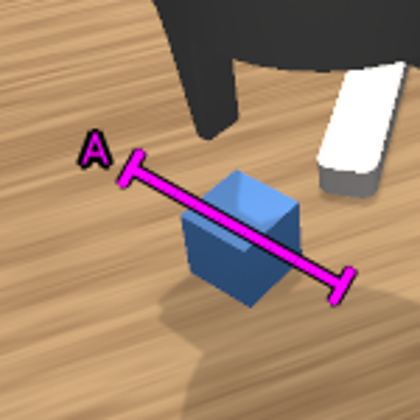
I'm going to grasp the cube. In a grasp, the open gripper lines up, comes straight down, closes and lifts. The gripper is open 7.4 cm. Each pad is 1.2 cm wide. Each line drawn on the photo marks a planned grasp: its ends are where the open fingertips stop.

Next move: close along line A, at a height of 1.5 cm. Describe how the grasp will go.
It's held firmly, and lifts cleanly.
